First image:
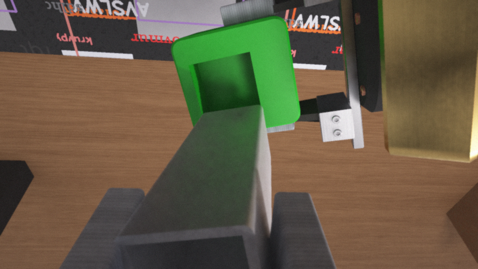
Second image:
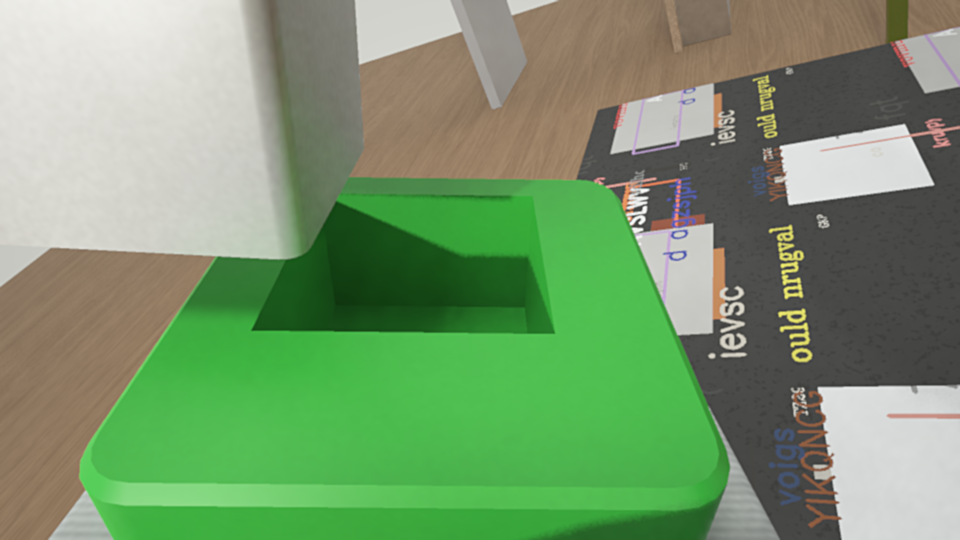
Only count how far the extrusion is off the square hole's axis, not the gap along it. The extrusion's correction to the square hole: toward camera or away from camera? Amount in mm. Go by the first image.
Toward camera, 19.8 mm.

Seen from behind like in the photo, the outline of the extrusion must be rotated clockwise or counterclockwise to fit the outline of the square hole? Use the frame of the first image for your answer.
counterclockwise

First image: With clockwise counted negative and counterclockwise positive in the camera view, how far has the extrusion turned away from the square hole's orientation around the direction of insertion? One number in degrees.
-2°

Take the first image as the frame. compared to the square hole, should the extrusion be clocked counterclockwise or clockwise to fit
counterclockwise

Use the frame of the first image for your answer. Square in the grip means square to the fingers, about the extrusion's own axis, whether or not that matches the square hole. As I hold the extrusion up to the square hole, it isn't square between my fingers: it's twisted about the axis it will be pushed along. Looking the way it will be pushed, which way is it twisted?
Counterclockwise

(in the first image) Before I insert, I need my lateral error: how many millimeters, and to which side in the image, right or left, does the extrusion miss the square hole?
11.3 mm, right

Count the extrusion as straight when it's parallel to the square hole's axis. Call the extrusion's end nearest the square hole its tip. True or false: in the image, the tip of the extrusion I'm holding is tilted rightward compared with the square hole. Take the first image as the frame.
True

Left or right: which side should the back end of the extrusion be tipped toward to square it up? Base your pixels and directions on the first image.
Right

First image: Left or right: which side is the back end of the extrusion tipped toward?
Left
